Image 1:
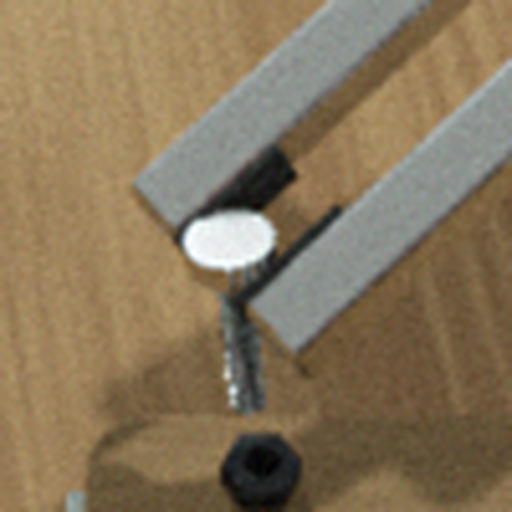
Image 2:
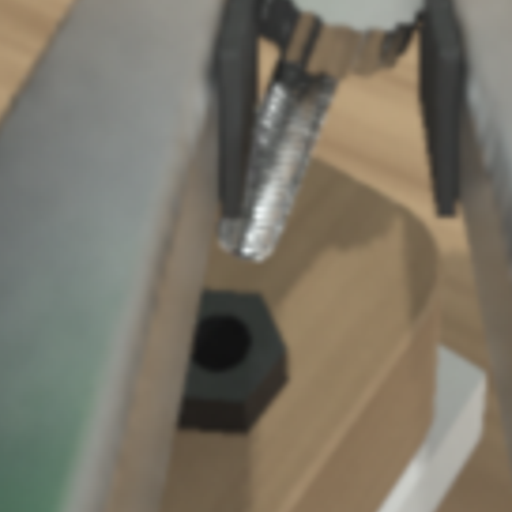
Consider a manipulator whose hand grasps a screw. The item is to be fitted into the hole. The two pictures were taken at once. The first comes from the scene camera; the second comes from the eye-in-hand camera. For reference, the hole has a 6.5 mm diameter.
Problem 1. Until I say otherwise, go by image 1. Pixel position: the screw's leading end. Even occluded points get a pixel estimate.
(249, 404)

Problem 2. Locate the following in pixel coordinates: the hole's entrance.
(262, 462)

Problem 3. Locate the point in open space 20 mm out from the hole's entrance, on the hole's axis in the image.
(270, 392)

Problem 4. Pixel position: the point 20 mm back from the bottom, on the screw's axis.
(238, 312)

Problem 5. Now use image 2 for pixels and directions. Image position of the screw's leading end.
(245, 235)

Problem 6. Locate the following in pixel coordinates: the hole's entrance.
(219, 342)

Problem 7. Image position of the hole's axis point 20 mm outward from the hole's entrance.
(209, 208)

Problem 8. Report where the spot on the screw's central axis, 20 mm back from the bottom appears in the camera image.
(299, 93)

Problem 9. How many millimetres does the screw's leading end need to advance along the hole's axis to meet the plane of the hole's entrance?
14.4 mm

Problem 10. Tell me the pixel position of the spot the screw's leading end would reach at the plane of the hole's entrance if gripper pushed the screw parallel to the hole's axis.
(250, 329)

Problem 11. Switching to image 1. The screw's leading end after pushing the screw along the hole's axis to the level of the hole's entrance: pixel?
(243, 454)

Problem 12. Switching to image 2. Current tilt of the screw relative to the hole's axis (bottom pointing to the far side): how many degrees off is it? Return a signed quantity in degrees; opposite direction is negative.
2.9

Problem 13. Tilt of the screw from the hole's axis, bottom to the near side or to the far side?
far side

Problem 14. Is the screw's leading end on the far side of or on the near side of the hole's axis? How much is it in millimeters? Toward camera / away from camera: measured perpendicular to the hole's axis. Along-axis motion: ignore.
1.0 mm to the far side

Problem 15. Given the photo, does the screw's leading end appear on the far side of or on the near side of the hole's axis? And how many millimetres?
1.0 mm to the far side

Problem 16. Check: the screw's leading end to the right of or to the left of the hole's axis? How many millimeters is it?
3.2 mm right
